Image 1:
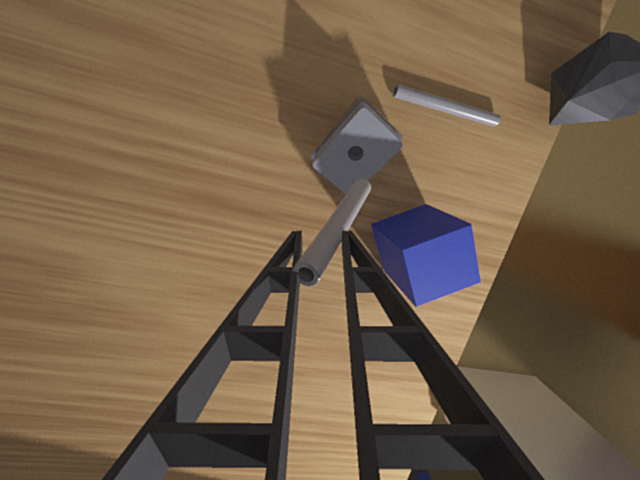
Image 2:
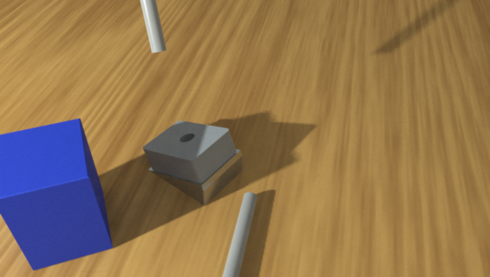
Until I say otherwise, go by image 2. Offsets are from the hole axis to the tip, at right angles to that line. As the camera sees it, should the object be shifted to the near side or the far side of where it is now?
the far side

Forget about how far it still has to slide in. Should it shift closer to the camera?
No

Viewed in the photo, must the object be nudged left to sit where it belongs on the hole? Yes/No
Yes

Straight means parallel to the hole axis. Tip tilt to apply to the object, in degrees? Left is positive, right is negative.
-9°

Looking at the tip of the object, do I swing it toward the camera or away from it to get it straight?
Away

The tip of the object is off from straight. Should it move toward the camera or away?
away
